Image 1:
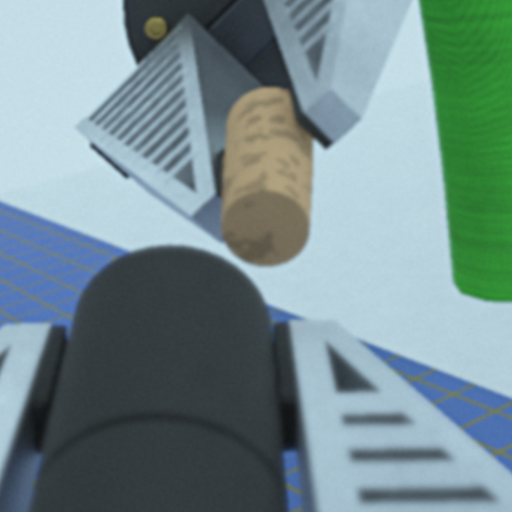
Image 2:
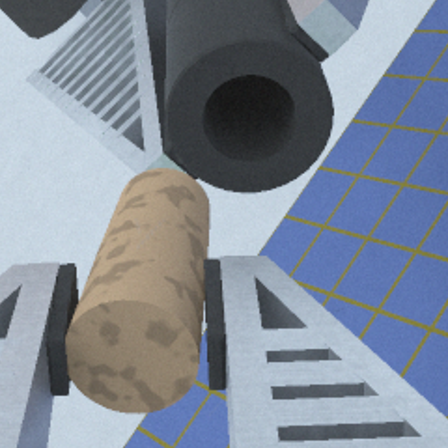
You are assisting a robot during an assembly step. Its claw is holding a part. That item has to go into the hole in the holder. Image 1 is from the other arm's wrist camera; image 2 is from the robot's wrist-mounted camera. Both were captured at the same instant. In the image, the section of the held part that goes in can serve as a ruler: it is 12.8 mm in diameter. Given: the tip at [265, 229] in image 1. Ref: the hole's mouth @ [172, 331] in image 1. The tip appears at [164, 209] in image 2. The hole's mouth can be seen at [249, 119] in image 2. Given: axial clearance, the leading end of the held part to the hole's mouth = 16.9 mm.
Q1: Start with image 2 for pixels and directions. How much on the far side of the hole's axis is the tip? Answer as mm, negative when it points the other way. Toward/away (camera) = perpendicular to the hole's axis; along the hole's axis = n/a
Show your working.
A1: Image 2: tip at [164, 209], hole at [249, 119]
Image 1: tip at [265, 229], hole at [172, 331]
Let g be the gap along the axis, d the offset away from image 2's camera, and s the offset to the right in image 2
s ≈ -11.9 mm
In image 2 it looks 9.4 mm out along the axis: 0.4 g + 0.91 d + 0.09 s = 9.4
In image 1 it looks 13.9 mm out along the axis: 0.52 g - 0.58 d - 0.63 s = 13.9
Solving: g = 16.9 mm, d = 4.1 mm
Final answer: 4.1
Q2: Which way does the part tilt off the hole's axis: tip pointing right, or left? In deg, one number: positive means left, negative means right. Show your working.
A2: Tip at [164, 209]
30 mm back along its center line: [132, 350]
If it were straight, that would be at [162, 351]
The difference has a component of 29.7 px left
At about 10.01 px/mm, that's 29.7 / 10.01 = 3.0 mm
Its back end leans asin(3.0 / 30) = 6° that way, so its tip points right
Final answer: -6
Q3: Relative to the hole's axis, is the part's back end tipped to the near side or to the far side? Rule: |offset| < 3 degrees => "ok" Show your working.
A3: Tip at [164, 209]
30 mm back along its center line: [132, 350]
If it were straight, that would be at [162, 351]
The difference has a component of 2.6 px to the near side
At about 8.32 px/mm, that's 2.6 / 8.32 = 0.3 mm
Its back end leans asin(0.3 / 30) = 1° that way, so its tip points to the far side
Final answer: ok
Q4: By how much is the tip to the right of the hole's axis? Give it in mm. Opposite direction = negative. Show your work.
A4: Tip at [164, 209], hole at [249, 119]
Gap along the axis ≈ 16.9 mm
Pushed straight in, it lands at [165, 151]
Its miss has a component of 86.5 px left
Scale that way ≈ 7.25 px/mm
Offset = 86.5 / 7.25 = 11.9 mm
Final answer: -11.9
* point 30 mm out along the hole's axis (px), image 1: [179, 221]
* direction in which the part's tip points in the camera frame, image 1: [-0.06, 0.48, -0.88]
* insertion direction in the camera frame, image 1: [0.00, 0.41, -0.91]
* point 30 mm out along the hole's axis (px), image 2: [266, 225]
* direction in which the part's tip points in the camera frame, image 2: [0.07, -0.41, 0.91]
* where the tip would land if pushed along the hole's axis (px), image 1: [271, 293]
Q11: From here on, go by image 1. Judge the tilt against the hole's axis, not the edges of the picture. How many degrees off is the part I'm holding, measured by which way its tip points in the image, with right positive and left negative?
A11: -4°
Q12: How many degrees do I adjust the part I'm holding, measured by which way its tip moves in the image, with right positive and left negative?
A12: 4°
